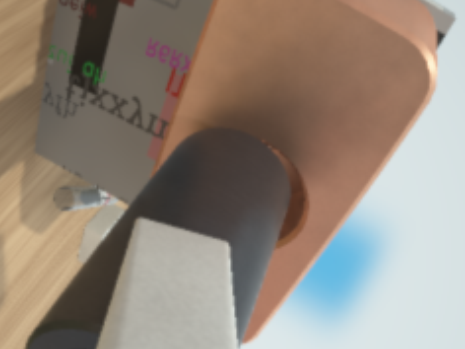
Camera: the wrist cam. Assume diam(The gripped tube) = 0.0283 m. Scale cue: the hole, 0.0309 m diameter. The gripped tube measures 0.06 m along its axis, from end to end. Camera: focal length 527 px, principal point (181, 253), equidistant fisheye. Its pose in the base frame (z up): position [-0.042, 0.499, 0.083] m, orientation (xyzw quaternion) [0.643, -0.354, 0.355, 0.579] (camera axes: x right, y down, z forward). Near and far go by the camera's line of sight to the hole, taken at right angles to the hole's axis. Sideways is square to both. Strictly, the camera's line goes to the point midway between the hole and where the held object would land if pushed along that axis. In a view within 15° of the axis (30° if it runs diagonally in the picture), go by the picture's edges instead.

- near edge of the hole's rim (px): (270, 150)

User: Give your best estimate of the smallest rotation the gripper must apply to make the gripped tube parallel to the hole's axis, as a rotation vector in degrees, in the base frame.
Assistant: [-2, -3, 5]
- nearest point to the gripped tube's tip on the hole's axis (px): (230, 211)

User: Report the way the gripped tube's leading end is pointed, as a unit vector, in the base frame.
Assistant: [0.70, -0.71, -0.06]

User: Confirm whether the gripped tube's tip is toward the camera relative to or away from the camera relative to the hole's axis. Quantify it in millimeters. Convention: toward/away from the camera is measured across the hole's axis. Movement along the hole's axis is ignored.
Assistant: 6 mm toward
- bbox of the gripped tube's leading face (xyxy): [166, 127, 290, 239]

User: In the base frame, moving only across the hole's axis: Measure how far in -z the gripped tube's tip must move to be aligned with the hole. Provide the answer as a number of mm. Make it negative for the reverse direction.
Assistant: -3
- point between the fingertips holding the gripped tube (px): (154, 301)
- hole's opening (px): (240, 195)
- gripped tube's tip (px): (226, 186)

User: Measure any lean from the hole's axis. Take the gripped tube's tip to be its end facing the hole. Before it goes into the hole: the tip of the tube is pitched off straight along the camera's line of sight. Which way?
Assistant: Away from the lens
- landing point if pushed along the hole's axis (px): (237, 171)
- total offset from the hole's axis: 7 mm
